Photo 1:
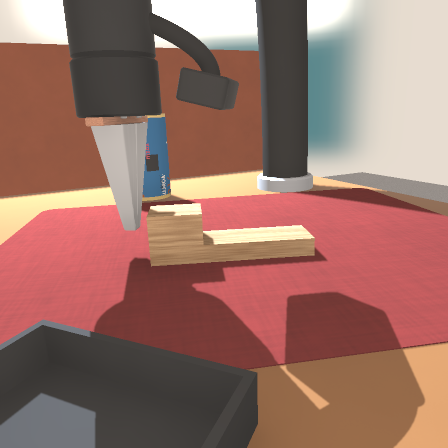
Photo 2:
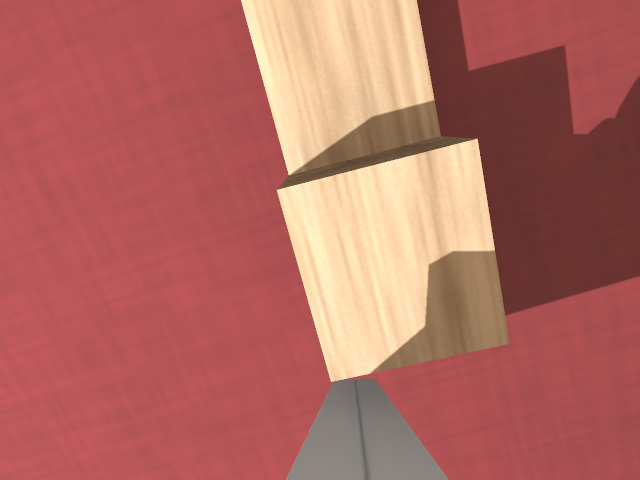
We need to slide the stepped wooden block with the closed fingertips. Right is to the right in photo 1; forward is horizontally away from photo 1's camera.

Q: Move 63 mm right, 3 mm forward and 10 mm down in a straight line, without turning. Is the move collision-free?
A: No
